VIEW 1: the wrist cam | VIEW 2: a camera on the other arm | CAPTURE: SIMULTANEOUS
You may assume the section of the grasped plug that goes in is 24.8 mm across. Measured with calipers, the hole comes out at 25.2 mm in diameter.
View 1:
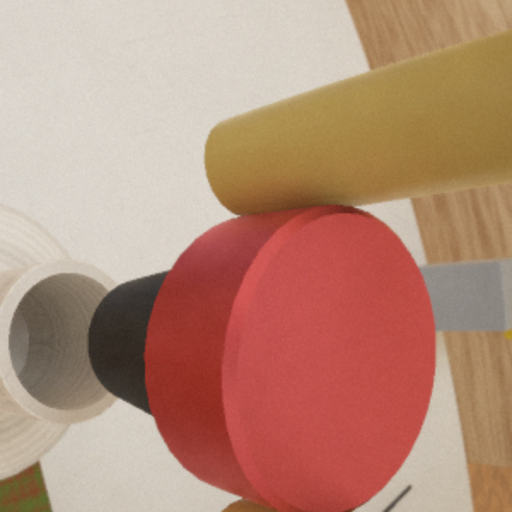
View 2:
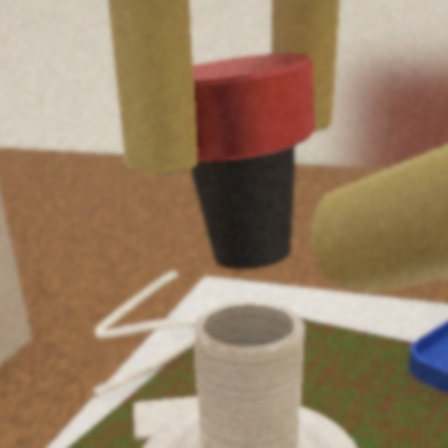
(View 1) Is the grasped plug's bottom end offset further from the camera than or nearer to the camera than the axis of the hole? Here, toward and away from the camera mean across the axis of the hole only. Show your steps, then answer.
View 1: tip at [143, 341], hole at [71, 341]
View 2: tip at [252, 254], hole at [248, 324]
Let g be the gap along the axis, d the offset away from view 1's camera, and s the offset downward in view 1
s ≈ -0.1 mm
In view 1 it looks 11.3 mm out along the axis: 0.5 g + 0.87 d = 11.3
In view 2 it looks 17.7 mm out along the axis: 0.89 g - 0.31 d - 0.34 s = 17.7
Solving: g = 20.3 mm, d = 1.3 mm
=> Further
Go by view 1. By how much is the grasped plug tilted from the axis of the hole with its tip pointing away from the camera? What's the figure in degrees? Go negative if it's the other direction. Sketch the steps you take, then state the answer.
If it were straight, the grasped plug would be seen about 36° from end-on
It's seen about 32° from end-on
Its rear end leans 36 - 32 = 4° nearer to the camera, so its tip points further from the camera
=> 4
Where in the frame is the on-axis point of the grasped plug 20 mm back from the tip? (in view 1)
[221, 350]
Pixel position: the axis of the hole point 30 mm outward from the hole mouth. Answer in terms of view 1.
[174, 341]
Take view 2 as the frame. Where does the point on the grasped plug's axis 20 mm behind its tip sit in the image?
[244, 174]
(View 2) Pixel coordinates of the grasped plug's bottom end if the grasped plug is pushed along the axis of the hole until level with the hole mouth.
[252, 325]
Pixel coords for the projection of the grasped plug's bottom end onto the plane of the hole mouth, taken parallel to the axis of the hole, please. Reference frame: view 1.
[77, 341]
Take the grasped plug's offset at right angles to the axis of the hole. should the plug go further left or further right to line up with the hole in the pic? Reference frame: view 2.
further left
